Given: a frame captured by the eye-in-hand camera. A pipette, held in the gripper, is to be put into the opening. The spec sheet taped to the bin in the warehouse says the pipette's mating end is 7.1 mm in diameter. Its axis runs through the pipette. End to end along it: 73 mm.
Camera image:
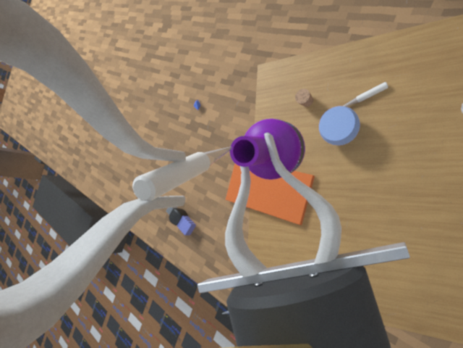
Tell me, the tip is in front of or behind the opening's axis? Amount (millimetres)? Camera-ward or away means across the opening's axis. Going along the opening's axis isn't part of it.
0.2 mm in front

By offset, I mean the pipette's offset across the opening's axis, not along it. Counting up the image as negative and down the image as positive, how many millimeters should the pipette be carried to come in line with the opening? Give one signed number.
+2.3 mm

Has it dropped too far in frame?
No

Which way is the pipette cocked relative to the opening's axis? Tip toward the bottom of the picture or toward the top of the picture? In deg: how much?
9.3° up

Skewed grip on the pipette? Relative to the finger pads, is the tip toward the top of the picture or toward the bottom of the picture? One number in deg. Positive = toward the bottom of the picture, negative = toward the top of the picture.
-16.0

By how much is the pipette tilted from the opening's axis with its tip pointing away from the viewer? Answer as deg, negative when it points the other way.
1.4

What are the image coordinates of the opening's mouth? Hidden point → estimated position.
(243, 151)

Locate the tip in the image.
(230, 148)

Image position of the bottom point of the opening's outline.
(244, 163)

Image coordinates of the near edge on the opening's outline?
(255, 150)

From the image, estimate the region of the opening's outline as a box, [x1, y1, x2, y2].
[232, 139, 255, 163]

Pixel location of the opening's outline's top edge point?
(243, 139)

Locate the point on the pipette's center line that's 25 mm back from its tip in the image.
(209, 157)

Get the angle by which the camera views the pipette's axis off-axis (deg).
24.6

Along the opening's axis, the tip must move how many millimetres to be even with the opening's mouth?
18.6 mm

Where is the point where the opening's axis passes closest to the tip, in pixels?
(230, 152)

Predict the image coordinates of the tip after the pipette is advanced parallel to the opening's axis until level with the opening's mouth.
(243, 147)
